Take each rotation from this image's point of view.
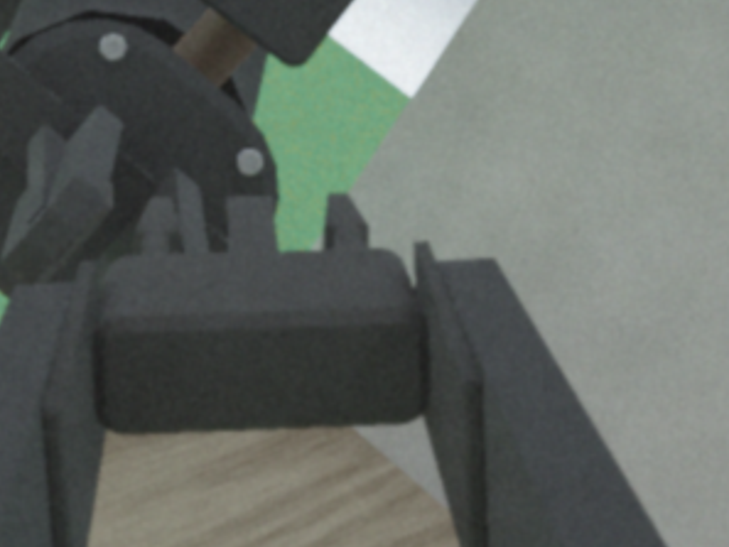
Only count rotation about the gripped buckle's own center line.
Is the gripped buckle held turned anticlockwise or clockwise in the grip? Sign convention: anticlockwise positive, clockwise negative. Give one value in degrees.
-2
